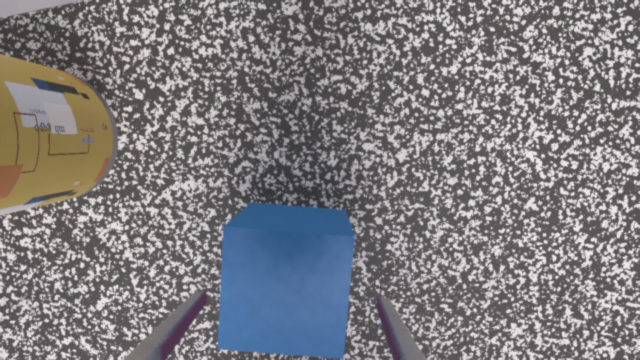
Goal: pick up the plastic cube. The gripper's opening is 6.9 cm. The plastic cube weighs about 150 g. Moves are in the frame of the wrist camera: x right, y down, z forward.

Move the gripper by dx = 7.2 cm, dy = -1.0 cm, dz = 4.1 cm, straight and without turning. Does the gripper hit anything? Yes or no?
Yes

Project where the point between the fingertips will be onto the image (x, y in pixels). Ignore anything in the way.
(434, 252)

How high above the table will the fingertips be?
2.0 cm

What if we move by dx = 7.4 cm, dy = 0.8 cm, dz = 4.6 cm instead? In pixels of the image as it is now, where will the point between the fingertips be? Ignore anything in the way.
(435, 284)

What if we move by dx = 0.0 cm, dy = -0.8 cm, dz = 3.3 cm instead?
(297, 259)
